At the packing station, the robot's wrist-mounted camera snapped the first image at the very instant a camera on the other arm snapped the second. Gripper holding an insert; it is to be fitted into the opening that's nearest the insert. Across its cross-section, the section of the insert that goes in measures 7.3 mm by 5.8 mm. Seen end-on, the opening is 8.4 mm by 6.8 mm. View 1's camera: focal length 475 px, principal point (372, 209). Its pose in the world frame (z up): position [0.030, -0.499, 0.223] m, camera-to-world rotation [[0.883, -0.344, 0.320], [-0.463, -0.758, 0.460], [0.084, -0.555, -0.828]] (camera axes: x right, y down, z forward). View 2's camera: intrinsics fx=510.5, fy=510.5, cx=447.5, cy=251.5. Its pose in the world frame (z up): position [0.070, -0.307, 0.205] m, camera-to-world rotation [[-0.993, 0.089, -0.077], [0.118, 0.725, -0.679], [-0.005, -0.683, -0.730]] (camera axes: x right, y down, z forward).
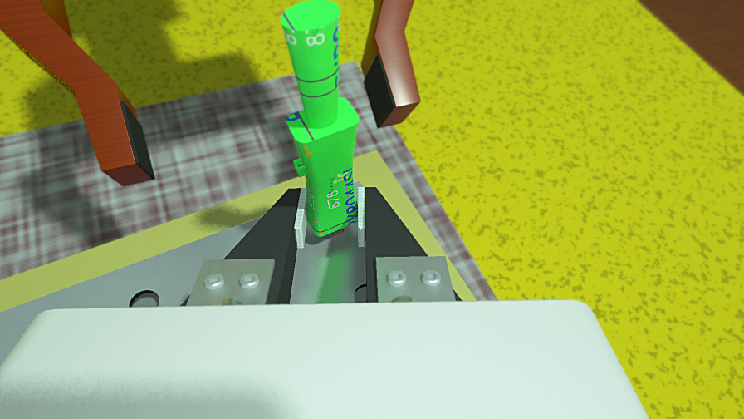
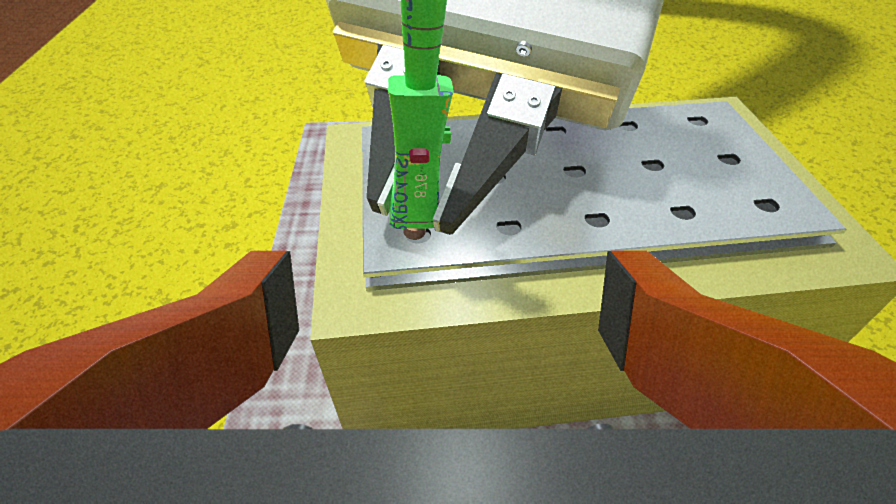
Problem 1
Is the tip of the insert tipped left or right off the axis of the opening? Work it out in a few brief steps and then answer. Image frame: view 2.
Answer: Tip at (414, 232)
50 mm back along its center line: (420, 91)
If it were straight, that would be at (403, 91)
The difference has a component of 16.2 px right
At about 3.96 px/mm, that's 16.2 / 3.96 = 4.1 mm
Its tail end leans asin(4.1 / 50) = 5° that way, so its tip points left
Answer: Left
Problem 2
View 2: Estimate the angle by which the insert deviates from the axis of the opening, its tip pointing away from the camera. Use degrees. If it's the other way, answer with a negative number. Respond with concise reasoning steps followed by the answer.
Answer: Tip at (414, 232)
50 mm back along its center line: (420, 91)
If it were straight, that would be at (403, 91)
The difference has a component of 0.1 px toward the camera
At about 2.03 px/mm, that's 0.1 / 2.03 = 0.0 mm
Its tail end leans asin(0.0 / 50) = 0° that way
Answer: 0
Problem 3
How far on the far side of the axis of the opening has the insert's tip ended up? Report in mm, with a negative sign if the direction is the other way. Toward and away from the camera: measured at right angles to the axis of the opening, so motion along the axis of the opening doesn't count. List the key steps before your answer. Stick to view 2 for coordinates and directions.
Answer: View 2: tip at (414, 232), opening at (418, 234)
View 1: tip at (334, 226), opening at (331, 229)
Let g be the gap along the axis, d the offset away from view 2's camera, and s the offset to the right in view 2
s ≈ -1.3 mm
In view 2 it looks 0.7 mm out along the axis: 0.71 g + 0.7 d = 0.7
In view 1 it looks 1.0 mm out along the axis: 0.52 g - 0.78 d - 0.36 s = 1.0
Solving: g = 1.0 mm, d = 0.0 mm
Answer: 0.0
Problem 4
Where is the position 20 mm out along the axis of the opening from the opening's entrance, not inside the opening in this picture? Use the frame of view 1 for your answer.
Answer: (332, 194)
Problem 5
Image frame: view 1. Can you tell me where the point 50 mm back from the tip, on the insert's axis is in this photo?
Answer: (323, 124)
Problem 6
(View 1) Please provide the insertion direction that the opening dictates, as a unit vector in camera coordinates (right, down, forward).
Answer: [-0.08, 0.55, 0.83]
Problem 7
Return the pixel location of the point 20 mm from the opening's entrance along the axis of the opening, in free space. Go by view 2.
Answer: (415, 186)
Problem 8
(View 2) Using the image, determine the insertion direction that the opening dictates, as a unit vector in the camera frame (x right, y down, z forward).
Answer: [0.00, 0.68, 0.73]
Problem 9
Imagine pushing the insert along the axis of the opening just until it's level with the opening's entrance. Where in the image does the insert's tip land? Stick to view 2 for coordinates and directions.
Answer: (414, 234)
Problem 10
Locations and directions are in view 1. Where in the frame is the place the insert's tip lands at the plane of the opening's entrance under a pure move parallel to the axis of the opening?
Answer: (334, 228)
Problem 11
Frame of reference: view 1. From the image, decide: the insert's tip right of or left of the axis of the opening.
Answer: Right
